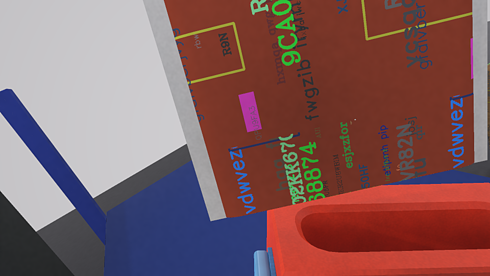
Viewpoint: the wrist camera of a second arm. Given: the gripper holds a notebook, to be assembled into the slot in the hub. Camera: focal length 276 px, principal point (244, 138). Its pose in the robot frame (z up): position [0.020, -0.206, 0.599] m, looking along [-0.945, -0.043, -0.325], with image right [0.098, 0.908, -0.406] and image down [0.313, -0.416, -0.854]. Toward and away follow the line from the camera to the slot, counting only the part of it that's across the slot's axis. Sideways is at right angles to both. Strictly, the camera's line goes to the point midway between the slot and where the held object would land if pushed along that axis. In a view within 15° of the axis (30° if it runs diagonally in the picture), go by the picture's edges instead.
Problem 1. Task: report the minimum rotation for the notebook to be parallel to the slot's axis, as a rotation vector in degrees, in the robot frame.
[-12, 4, -2]
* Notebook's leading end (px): (336, 176)
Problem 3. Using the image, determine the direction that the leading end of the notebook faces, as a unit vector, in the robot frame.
[0.07, -0.19, -0.98]
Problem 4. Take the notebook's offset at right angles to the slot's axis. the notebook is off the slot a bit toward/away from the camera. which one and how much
toward, 17.5 mm
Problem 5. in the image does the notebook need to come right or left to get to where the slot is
right
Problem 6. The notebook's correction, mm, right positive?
23.2 mm
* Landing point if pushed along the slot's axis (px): (331, 233)
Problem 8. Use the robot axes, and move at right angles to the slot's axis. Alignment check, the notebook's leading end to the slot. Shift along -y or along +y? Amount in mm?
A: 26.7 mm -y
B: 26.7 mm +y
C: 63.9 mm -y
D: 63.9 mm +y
B
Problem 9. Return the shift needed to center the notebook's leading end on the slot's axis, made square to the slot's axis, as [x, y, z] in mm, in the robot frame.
[-1.5, 26.7, -11.2]
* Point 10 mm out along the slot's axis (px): (421, 196)
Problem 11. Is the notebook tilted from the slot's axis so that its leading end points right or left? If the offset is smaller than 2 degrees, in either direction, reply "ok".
Right
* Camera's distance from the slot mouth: 10.9 cm
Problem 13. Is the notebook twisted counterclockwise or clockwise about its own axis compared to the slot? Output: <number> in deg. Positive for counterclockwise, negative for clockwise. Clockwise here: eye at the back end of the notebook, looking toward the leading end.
1.0
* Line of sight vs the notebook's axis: 63.7 degrees
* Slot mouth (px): (415, 223)
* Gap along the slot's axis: 19.5 mm
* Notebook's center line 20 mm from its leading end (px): (325, 109)
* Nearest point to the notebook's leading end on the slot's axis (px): (427, 168)
